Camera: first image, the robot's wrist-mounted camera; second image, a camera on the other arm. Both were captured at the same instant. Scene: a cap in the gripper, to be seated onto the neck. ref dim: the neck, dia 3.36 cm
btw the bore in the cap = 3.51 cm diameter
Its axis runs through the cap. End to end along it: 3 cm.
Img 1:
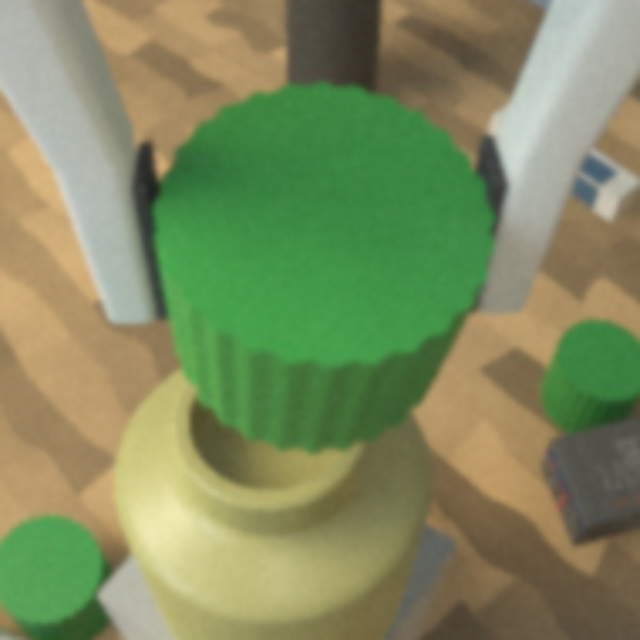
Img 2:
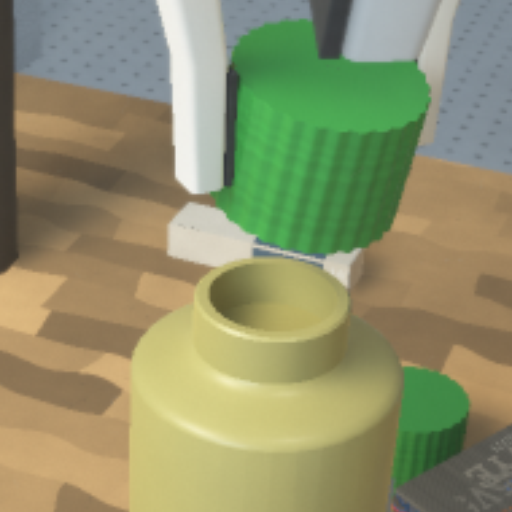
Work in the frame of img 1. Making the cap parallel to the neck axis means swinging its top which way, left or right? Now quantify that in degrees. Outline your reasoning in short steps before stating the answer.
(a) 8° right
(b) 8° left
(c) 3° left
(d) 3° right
Lower end at (310, 323)
20 mm back along its center line: (320, 252)
If it were straight, that would be at (311, 227)
The difference has a component of 7.8 px right
At about 7.84 px/mm, that's 7.8 / 7.84 = 1.0 mm
Its top leans asin(1.0 / 20) = 3° that way, so its lower end points left
=> c

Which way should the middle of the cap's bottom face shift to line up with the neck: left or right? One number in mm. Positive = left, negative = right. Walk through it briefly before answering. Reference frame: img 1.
Lower end at (310, 323), neck at (269, 417)
Gap along the axis ≈ 22.5 mm
Pushed straight on, it lands at (308, 406)
Its miss has a component of 39.2 px right
Scale that way ≈ 5.95 px/mm
Offset = 39.2 / 5.95 = 6.6 mm
=> 6.6

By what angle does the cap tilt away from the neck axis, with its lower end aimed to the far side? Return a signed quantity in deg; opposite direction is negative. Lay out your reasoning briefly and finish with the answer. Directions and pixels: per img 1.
If it were straight, the cap would be seen about 38° from end-on
It's seen about 27° from end-on
Its top leans 38 - 27 = 11° to the near side, so its lower end points to the far side
=> 11

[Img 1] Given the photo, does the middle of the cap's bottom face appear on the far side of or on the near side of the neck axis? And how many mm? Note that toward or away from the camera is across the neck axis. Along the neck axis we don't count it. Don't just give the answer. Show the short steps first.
Img 1: lower end at (310, 323), neck at (269, 417)
Img 2: lower end at (301, 191), neck at (273, 295)
Let g be the gap along the axis, d the offset away from img 1's camera, and s the offset to the right in img 1
s ≈ 6.6 mm
In img 1 it looks 13.4 mm out along the axis: 0.53 g + 0.85 d - 0.04 s = 13.4
In img 2 it looks 21.8 mm out along the axis: 0.85 g + 0.45 d + 0.27 s = 21.8
Solving: g = 22.5 mm, d = 2.1 mm
=> 2.1 mm to the far side

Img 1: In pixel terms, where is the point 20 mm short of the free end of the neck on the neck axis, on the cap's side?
(266, 345)

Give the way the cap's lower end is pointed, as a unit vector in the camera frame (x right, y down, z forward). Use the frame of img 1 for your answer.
[-0.06, 0.40, 0.91]

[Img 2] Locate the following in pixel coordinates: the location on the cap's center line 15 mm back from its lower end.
(316, 133)

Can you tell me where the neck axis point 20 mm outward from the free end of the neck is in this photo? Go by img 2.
(278, 213)

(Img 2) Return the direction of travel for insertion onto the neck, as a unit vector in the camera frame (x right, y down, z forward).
[0.00, 0.89, 0.45]

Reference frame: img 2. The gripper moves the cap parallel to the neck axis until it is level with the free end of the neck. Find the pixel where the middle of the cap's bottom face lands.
(295, 284)
